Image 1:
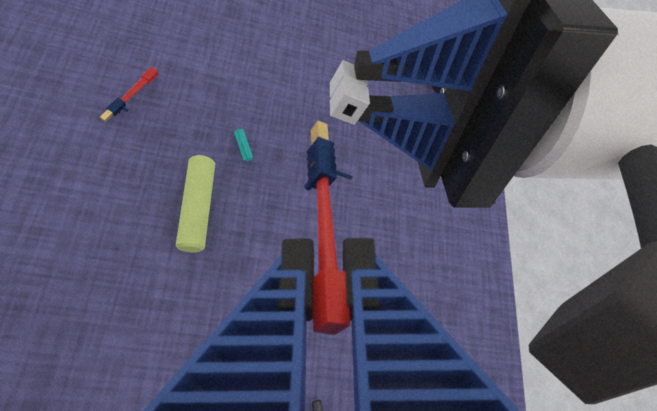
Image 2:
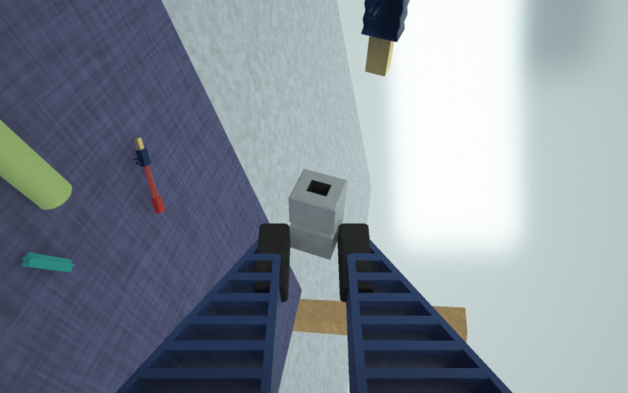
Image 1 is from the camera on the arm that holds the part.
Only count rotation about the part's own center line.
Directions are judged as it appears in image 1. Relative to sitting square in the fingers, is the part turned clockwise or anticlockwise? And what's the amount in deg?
clockwise, 31 degrees

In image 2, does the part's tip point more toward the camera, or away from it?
away

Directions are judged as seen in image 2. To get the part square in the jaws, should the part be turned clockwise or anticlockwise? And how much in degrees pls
anticlockwise, 31 degrees

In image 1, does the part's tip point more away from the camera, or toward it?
away
